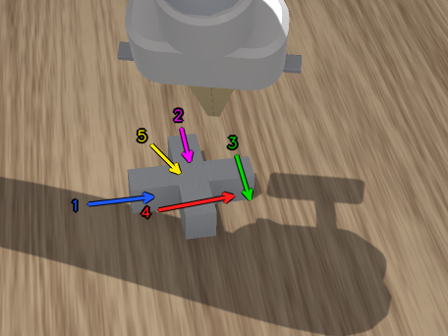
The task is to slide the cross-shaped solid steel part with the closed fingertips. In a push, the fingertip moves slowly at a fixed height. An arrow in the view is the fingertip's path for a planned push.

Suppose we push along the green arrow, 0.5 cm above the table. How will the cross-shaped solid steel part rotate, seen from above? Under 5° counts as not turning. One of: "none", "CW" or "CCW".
CW
